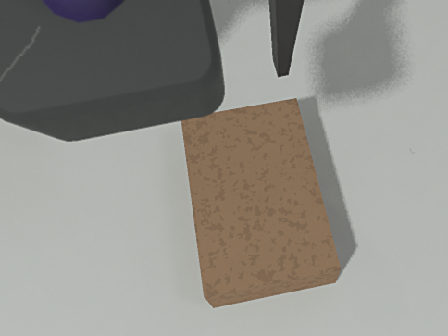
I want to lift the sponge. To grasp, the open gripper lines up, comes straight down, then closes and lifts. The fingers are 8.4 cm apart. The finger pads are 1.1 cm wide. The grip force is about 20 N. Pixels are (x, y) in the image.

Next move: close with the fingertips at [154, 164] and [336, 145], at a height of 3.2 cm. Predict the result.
The fingers miss it, and close on air.
